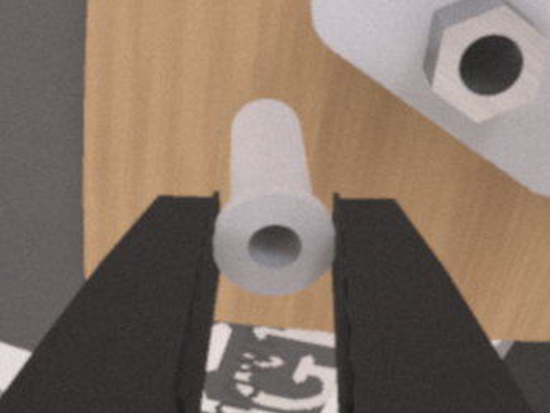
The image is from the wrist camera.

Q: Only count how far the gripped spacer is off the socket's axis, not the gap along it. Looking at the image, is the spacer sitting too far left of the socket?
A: Yes
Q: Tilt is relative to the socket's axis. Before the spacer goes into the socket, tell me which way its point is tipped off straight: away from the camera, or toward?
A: Away
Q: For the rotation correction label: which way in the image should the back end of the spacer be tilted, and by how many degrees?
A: Left, 4°
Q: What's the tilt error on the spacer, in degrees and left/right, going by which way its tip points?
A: 4° left
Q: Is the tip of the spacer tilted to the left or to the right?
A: The tip is tilted to the left.
